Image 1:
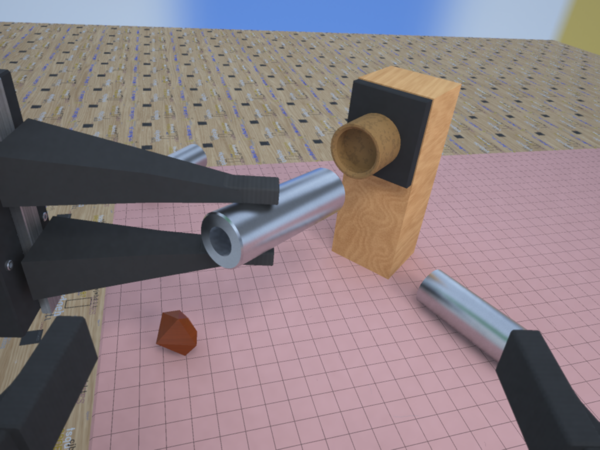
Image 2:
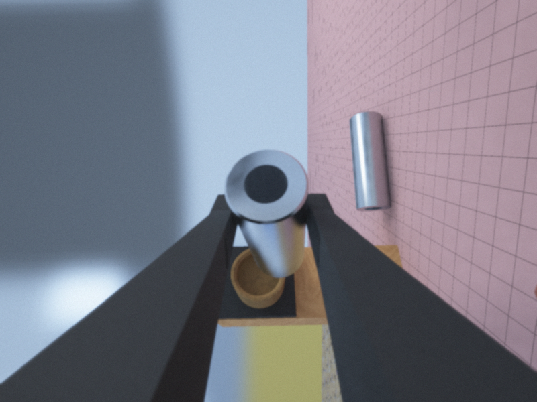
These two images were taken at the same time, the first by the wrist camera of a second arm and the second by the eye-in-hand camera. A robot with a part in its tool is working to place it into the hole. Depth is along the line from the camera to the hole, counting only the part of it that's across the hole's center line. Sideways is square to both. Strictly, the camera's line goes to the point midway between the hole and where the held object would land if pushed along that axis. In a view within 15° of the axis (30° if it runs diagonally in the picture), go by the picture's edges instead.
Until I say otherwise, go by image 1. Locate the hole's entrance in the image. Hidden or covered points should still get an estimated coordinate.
(354, 152)
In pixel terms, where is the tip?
(324, 191)
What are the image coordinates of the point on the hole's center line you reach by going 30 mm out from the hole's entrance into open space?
(328, 166)
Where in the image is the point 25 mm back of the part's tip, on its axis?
(299, 203)
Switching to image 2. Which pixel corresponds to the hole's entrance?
(258, 272)
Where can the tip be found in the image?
(279, 252)
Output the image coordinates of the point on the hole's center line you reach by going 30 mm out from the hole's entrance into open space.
(255, 260)
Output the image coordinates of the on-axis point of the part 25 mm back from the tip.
(276, 239)
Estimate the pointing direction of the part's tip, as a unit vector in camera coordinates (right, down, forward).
[0.08, 0.43, 0.90]
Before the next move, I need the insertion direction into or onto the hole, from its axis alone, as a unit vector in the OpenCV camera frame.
[0.01, 0.46, 0.89]
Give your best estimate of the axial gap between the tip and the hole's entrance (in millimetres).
35.2
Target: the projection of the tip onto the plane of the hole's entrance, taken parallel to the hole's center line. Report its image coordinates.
(278, 268)
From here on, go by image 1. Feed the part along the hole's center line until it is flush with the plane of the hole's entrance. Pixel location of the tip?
(354, 172)
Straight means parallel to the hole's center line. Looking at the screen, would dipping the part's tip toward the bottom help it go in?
No
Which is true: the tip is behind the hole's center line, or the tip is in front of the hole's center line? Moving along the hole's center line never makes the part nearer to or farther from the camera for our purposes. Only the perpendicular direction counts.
behind
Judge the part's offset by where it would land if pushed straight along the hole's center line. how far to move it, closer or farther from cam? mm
closer, 8.2 mm
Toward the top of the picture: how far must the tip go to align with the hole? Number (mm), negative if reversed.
11.4
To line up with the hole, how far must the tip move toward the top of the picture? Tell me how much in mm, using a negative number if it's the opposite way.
11.4
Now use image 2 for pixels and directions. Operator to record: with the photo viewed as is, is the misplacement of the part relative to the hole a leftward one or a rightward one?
Rightward
